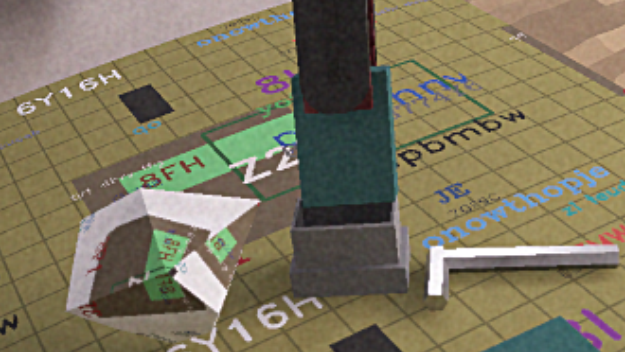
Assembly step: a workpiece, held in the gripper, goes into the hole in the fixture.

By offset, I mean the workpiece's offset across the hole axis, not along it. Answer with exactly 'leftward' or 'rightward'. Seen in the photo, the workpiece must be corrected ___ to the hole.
leftward
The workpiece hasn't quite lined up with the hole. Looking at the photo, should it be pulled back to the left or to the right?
It should be pulled back to the left.
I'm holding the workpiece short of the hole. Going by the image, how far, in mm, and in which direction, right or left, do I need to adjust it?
2.4 mm, left
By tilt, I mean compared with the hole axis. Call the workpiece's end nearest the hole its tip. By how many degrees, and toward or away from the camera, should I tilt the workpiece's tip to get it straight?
20 degrees, away from the camera.
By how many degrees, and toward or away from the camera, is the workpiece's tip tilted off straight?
20 degrees, toward the camera.
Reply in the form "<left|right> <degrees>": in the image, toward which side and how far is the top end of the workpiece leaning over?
right 2
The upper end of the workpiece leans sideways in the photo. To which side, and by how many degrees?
Right, 2°
